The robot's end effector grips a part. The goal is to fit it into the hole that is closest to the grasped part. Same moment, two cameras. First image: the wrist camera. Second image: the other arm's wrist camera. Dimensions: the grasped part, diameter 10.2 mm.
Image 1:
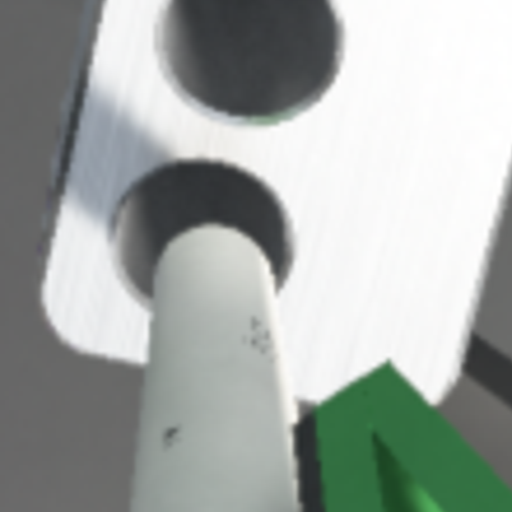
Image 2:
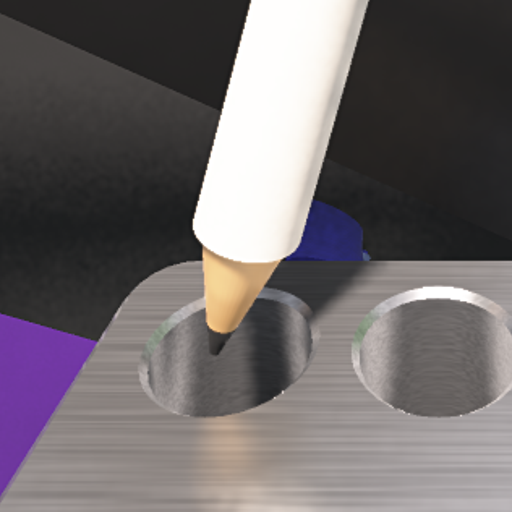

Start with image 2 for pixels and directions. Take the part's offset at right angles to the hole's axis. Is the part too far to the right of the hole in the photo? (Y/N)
N
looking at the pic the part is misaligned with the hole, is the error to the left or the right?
to the left
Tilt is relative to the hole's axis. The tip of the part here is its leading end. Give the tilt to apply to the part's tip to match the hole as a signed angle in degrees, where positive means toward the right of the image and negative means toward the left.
+16°
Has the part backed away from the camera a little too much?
No
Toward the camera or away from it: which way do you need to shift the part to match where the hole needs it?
Away
